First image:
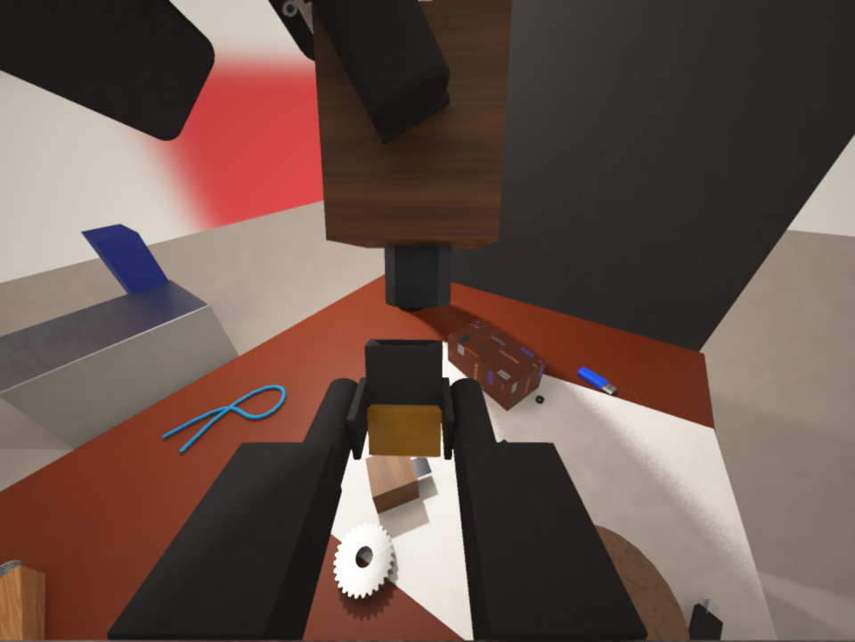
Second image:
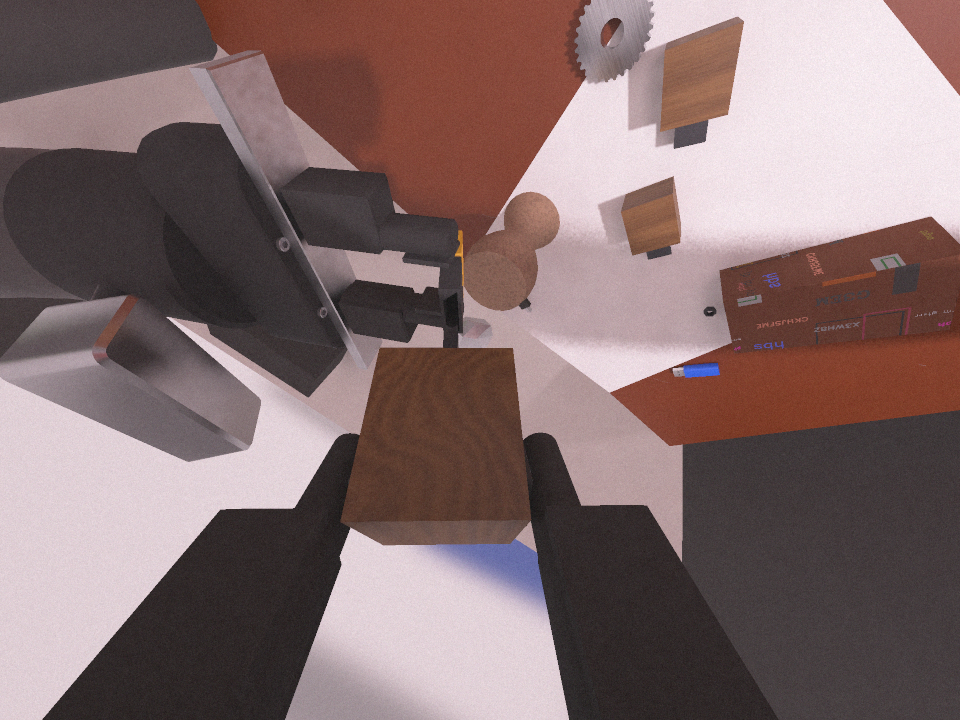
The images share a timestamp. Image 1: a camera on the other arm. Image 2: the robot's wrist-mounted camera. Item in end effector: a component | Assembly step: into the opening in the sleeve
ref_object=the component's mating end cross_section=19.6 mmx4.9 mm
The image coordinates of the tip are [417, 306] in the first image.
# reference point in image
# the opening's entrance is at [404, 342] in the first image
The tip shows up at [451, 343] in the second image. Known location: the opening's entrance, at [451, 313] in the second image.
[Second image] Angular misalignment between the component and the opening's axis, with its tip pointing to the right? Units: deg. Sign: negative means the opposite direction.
0.0
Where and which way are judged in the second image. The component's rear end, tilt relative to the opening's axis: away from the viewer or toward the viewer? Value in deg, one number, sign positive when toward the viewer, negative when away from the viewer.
0.0
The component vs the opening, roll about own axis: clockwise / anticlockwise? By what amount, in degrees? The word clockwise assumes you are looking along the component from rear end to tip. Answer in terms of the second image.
1.1° clockwise
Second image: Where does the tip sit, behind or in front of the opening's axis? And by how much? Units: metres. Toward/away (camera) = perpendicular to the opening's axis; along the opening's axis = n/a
0.004 m behind
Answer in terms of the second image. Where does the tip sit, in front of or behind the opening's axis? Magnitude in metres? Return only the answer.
0.004 m behind
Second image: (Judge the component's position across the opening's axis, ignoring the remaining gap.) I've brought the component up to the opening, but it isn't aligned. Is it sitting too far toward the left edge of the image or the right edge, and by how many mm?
The right edge, 1 mm
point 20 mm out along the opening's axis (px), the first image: [404, 275]
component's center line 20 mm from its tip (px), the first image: [417, 234]
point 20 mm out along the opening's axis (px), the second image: [449, 356]
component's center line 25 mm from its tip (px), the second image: [448, 405]
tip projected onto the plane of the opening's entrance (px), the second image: [452, 320]
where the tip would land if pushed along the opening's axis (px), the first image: [417, 342]
